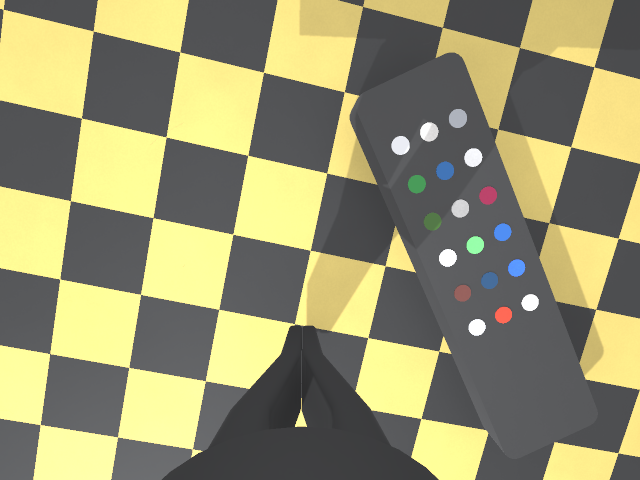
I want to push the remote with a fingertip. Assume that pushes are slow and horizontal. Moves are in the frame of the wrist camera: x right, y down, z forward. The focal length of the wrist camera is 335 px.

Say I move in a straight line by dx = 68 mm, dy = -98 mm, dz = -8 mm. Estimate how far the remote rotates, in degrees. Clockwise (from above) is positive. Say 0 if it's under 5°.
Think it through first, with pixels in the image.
The push goes from (301, 352) to (473, 111).
In the image, it goes mostly up.
The center of mass is at (474, 267). Projected to the push's height, it's at (479, 269).
The push's line passes left of the center of mass.
Pushing up, left of the center of mass, turns it clockwise.
Answer: 28
